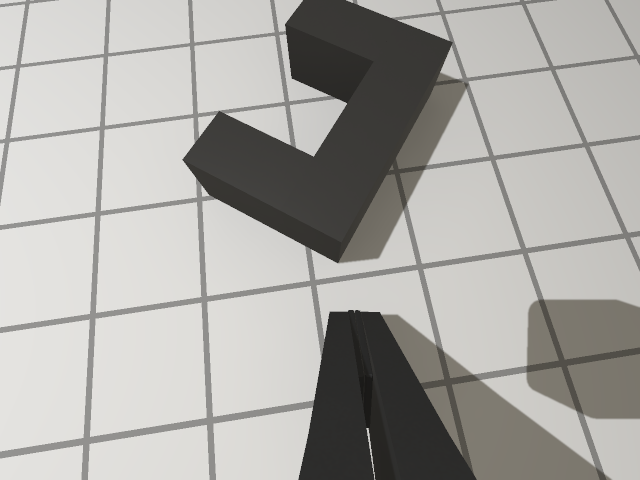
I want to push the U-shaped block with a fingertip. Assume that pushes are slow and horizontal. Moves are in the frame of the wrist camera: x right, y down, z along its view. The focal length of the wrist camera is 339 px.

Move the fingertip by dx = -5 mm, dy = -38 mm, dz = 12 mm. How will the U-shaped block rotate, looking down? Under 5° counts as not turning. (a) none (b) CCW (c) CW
a

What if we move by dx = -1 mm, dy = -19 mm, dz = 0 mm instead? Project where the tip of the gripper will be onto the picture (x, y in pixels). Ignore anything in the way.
[349, 275]

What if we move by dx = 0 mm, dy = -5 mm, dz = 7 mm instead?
[351, 311]

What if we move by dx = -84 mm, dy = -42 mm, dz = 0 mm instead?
[106, 207]

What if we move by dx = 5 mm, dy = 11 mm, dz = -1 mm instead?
[368, 363]
